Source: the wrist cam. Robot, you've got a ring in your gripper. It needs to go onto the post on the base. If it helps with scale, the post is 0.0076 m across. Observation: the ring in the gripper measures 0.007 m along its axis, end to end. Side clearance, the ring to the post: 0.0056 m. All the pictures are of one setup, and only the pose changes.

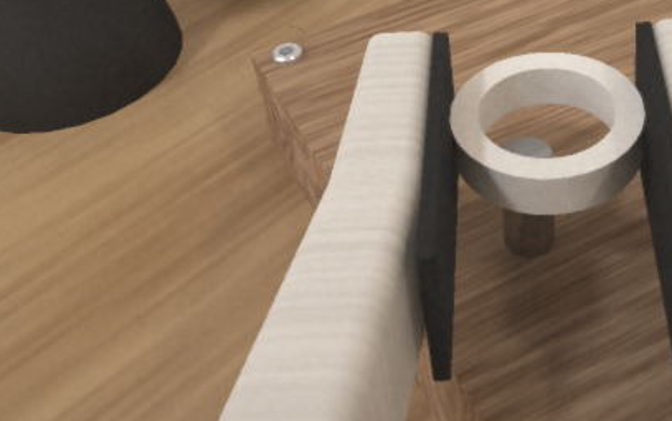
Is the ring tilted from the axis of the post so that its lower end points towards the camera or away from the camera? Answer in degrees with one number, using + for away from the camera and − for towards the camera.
0
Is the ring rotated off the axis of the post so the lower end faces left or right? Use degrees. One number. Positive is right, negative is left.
0
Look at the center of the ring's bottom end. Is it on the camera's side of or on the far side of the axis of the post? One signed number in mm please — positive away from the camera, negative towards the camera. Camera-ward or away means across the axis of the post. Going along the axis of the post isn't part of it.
1.1
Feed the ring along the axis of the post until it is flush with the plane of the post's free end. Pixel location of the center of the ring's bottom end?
(548, 148)

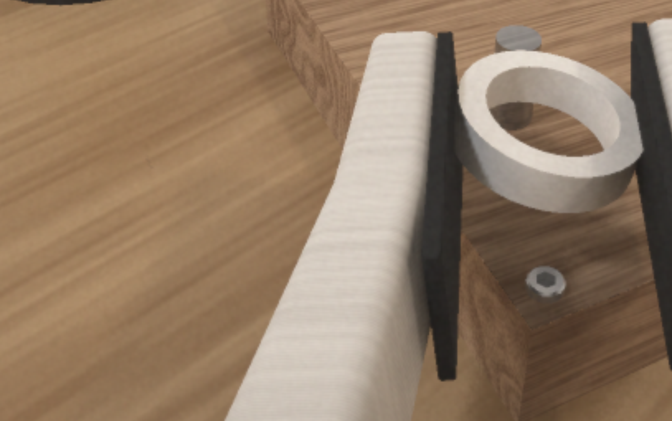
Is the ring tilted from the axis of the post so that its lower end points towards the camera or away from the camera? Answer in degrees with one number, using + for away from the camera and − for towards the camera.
-2
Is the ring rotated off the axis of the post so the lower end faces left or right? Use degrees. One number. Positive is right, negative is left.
-9
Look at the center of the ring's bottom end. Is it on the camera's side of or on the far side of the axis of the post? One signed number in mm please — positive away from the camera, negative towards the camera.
-28.5
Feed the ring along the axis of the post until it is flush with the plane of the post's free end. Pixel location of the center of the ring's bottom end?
(539, 157)

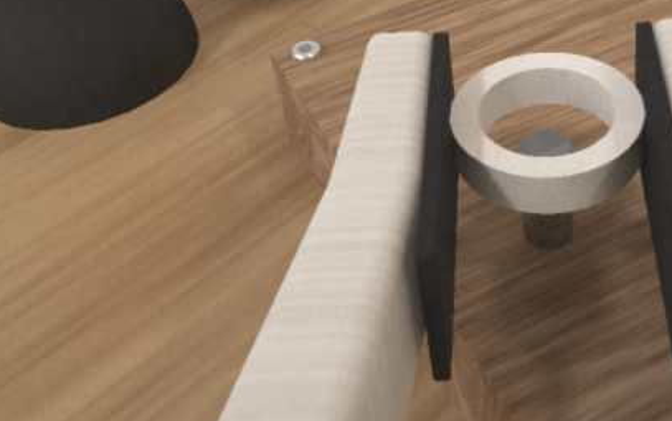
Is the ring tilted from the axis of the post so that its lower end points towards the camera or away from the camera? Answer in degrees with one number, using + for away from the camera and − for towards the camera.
0
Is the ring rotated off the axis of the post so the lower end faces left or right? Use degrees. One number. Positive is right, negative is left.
0
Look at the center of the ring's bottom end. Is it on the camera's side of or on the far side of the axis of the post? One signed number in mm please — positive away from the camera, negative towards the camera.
-1.7
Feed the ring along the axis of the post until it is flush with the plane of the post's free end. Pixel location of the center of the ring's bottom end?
(548, 155)

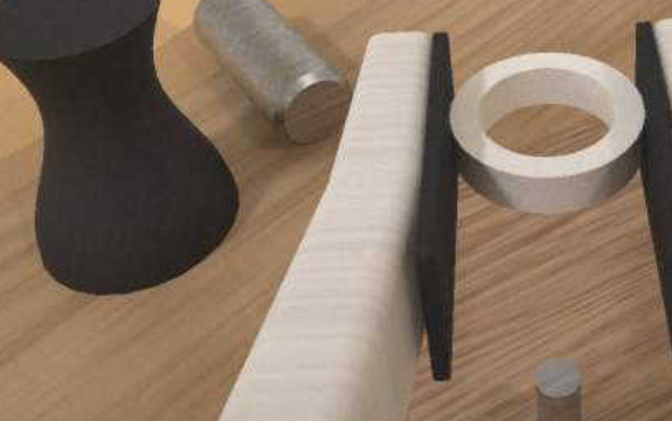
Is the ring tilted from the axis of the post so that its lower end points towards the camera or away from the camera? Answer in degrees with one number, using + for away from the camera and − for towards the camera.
0
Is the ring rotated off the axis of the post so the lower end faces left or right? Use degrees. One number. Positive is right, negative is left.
0
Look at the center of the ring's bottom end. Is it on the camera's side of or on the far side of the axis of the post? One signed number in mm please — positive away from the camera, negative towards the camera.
0.0
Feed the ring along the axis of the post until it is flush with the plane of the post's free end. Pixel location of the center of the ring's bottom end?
(557, 377)

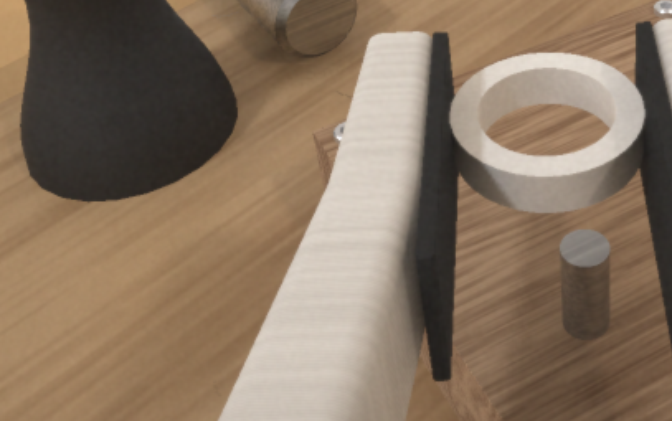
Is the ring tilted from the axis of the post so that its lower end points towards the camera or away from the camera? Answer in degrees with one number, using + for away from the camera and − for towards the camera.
0
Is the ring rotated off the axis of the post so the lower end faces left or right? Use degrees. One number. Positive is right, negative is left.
0
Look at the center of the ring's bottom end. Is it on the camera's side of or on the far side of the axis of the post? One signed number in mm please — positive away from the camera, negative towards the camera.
-1.4
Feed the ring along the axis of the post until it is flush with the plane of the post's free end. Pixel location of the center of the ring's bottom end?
(552, 255)

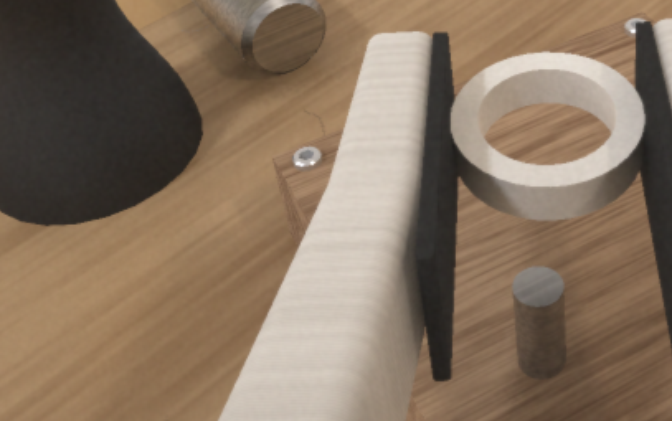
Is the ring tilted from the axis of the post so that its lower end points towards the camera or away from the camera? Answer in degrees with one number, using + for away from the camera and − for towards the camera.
4
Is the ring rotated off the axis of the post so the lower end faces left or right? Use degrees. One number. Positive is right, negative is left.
0
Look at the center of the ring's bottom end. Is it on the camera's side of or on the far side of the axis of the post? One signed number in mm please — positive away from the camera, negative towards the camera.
5.1
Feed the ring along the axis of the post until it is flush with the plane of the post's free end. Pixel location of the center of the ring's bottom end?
(552, 259)

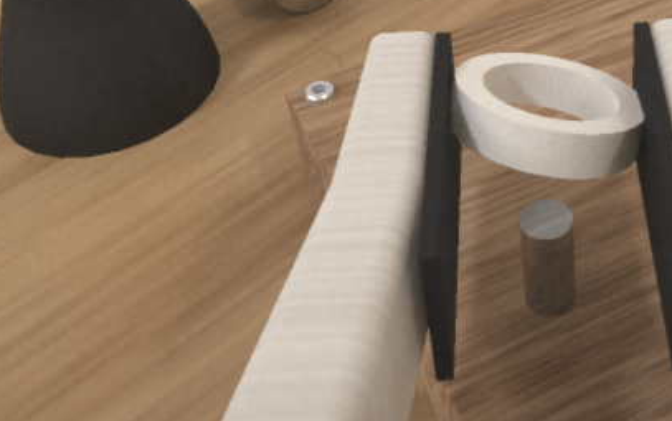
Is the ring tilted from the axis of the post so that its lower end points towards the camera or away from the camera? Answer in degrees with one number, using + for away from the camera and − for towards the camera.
-17
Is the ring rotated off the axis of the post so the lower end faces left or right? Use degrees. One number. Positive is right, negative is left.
-14
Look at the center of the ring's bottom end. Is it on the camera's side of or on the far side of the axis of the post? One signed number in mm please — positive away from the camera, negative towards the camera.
4.6
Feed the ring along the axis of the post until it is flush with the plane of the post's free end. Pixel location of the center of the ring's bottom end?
(545, 195)
